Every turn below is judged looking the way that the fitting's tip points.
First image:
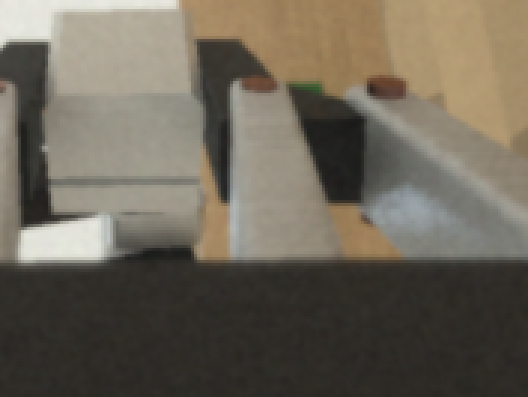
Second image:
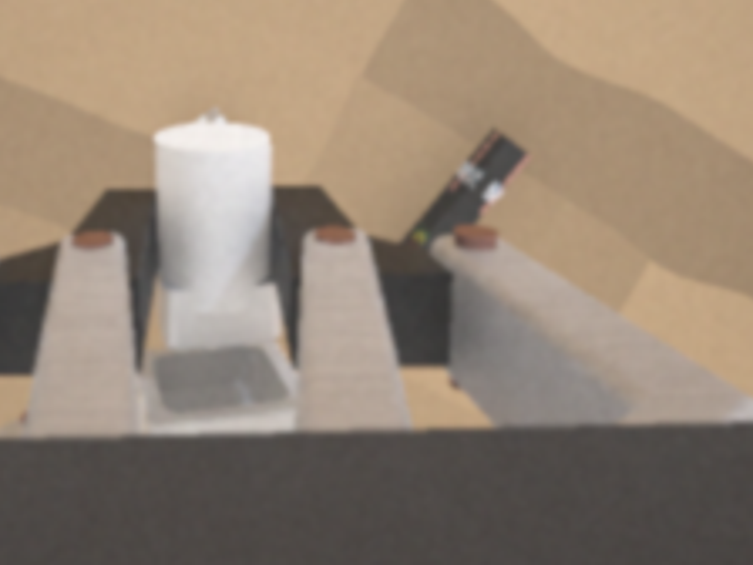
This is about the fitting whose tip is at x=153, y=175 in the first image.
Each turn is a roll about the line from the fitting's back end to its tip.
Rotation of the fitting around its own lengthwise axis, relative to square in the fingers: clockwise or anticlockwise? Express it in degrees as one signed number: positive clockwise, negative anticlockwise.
-8
